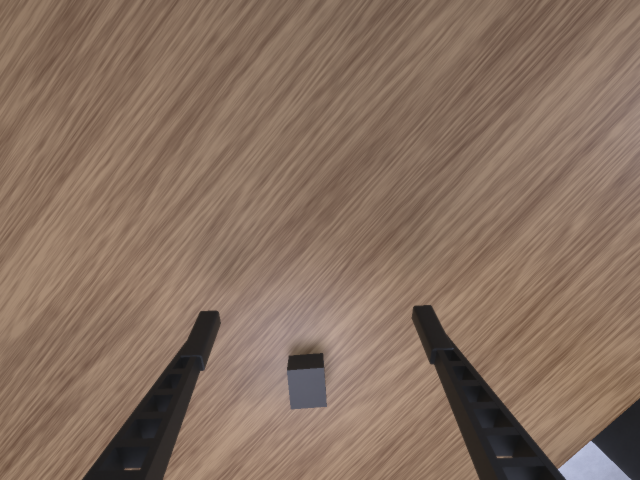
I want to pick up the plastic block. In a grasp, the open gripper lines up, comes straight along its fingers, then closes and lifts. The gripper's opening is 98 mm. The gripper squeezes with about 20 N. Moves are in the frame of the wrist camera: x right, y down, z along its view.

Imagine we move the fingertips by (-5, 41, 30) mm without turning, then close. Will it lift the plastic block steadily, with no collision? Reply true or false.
true
